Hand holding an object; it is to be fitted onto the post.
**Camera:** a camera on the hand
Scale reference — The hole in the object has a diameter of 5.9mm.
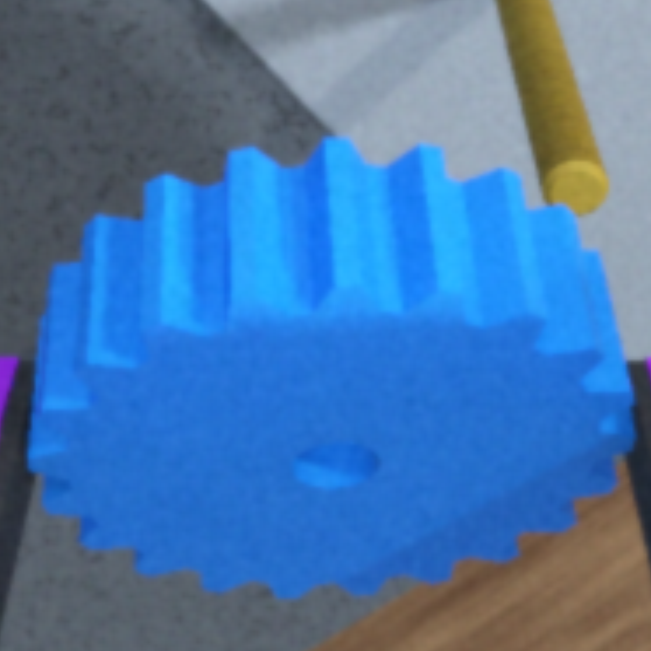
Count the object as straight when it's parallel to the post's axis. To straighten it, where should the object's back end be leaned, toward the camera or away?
It should be leaned toward the camera.
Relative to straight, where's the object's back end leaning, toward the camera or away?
It's leaning away from the camera.
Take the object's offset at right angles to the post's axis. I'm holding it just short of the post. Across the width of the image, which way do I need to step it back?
To the right.
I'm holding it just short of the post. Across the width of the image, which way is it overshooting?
To the left.
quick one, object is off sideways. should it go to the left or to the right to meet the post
to the right
